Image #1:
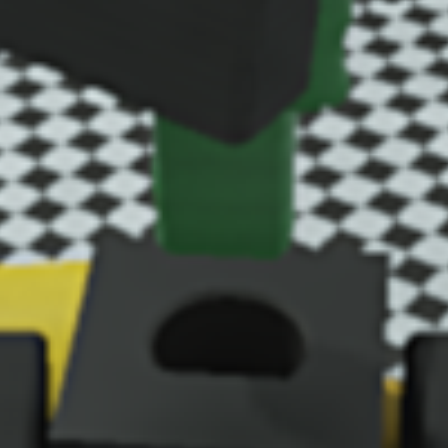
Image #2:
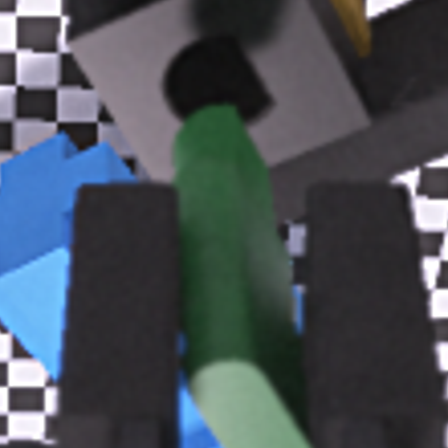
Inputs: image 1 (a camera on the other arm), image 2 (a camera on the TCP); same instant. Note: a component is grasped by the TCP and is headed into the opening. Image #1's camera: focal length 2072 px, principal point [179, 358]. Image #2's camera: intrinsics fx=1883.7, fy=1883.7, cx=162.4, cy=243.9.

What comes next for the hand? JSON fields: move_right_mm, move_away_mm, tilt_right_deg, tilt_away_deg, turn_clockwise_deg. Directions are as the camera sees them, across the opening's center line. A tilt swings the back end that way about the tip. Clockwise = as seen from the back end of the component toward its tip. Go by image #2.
{"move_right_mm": 0.4, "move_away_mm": -0.5, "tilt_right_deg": 0, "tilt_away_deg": 0, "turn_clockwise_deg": 0}
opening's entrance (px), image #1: [228, 340]
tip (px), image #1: [224, 233]
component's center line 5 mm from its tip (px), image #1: [224, 174]
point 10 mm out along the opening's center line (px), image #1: [228, 228]
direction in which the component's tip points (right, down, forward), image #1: [0.02, 0.75, 0.66]
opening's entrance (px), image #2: [221, 84]
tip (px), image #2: [223, 144]
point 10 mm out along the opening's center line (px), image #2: [227, 145]
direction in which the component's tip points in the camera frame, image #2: [-0.03, -0.63, 0.78]
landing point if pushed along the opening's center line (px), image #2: [218, 89]
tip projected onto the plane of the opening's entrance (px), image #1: [224, 335]
